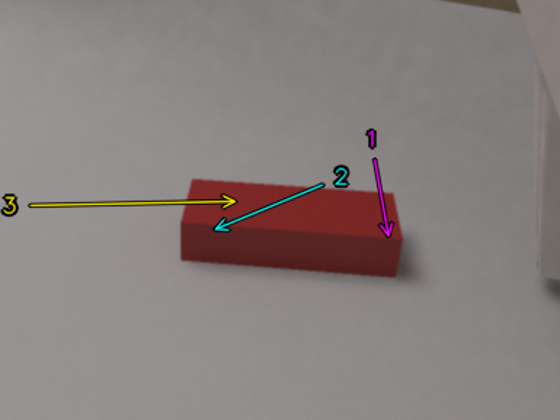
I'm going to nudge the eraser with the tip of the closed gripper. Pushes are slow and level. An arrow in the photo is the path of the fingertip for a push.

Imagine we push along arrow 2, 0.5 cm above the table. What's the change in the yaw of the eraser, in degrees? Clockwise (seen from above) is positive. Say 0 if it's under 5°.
-19
